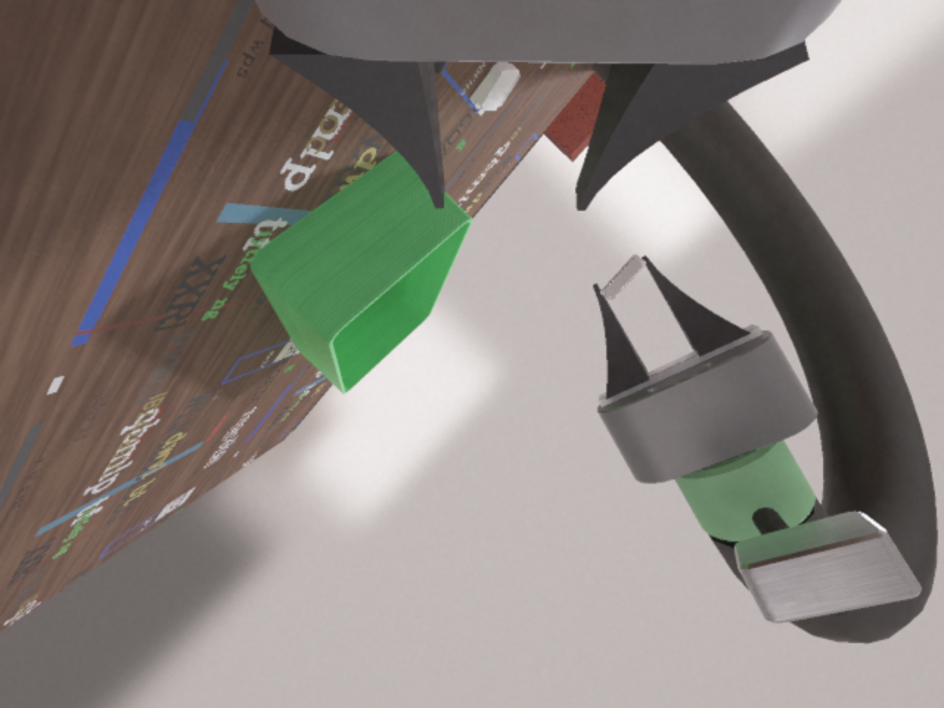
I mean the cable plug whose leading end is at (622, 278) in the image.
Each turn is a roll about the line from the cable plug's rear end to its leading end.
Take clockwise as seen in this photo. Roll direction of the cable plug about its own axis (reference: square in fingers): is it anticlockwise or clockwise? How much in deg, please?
Anticlockwise, 19°
